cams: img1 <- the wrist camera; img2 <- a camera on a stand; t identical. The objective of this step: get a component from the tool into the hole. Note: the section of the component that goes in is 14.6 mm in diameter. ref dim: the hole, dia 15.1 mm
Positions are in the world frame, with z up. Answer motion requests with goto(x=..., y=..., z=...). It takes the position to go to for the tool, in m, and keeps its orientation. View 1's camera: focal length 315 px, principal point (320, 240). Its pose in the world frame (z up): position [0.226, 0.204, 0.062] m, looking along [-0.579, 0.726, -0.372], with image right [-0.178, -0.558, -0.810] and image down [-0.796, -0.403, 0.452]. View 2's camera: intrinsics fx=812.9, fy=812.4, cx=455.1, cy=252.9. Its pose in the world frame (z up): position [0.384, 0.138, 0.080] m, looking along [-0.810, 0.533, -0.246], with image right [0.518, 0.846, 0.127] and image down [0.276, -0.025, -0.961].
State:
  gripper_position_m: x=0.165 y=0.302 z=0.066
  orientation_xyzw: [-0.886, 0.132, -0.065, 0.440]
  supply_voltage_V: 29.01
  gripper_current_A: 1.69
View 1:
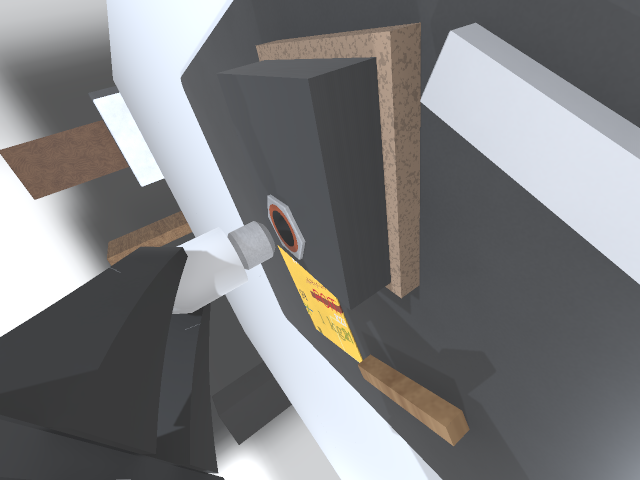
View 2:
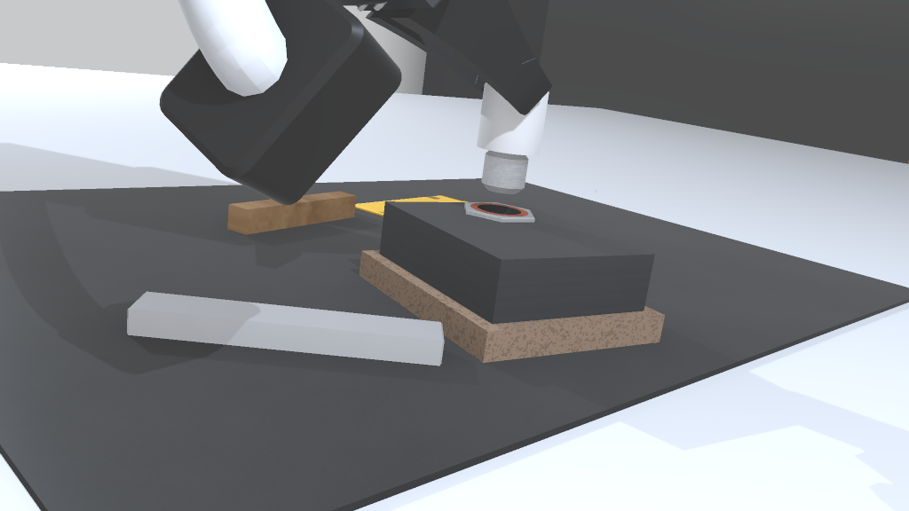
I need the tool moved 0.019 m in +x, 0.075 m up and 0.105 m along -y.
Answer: goto(x=0.184, y=0.197, z=0.141)
